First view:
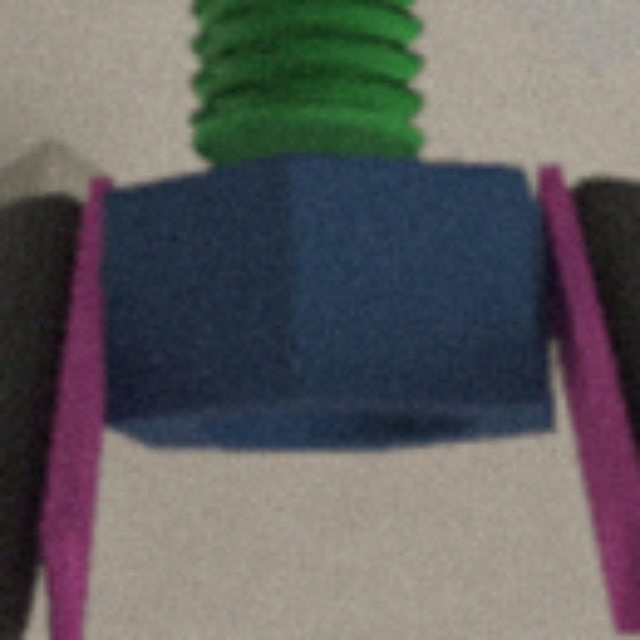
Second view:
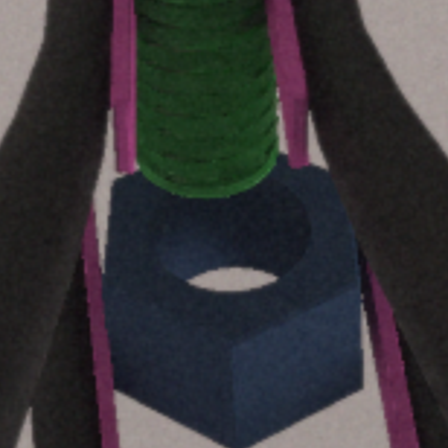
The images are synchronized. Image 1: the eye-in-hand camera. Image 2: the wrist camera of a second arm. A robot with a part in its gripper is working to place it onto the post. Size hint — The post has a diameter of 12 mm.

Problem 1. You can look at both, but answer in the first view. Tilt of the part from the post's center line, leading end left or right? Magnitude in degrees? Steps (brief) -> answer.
Leading end at (329,200)
10 mm back along its center line: (335,424)
If it were straight, that would be at (330,423)
The difference has a component of 4.8 px right
At about 22.25 px/mm, that's 4.8 / 22.25 = 0.2 mm
Its back end leans asin(0.2 / 10) = 1° that way, so its leading end points left
=> 1 degree left

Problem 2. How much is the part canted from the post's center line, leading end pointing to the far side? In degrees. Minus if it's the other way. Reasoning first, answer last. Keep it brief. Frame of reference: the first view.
Leading end at (329,200)
10 mm back along its center line: (335,424)
If it were straight, that would be at (330,423)
The difference has a component of 1.0 px to the far side
At about 3.34 px/mm, that's 1.0 / 3.34 = 0.3 mm
Its back end leans asin(0.3 / 10) = 2° that way, so its leading end points to the near side
=> -2

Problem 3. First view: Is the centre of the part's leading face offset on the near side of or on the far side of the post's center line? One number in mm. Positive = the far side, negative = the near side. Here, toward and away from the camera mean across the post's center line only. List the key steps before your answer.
The first view: leading end at (329,200), post at (307,153)
The second view: leading end at (229,226), post at (206,151)
Let g be the gap along the axis, d the offset away from the first view's camera, and s the offset to the right in the first view
s ≈ 1.0 mm
In the first view it looks 2.2 mm out along the axis: 0.97 g + 0.25 d = 2.2
In the second view it looks 5.5 mm out along the axis: 0.78 g - 0.62 d - 0.07 s = 5.5
Solving: g = 3.5 mm, d = -4.6 mm
=> -4.6
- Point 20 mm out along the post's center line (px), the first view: (309,589)
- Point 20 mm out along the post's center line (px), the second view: (215,351)
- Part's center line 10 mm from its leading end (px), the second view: (235,327)
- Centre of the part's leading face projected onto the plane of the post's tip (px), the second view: (227,189)
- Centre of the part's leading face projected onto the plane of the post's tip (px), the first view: (328,128)

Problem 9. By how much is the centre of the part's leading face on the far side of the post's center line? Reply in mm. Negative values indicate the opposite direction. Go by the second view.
-4.5

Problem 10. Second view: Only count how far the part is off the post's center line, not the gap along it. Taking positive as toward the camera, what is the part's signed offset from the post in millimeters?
+4.5 mm
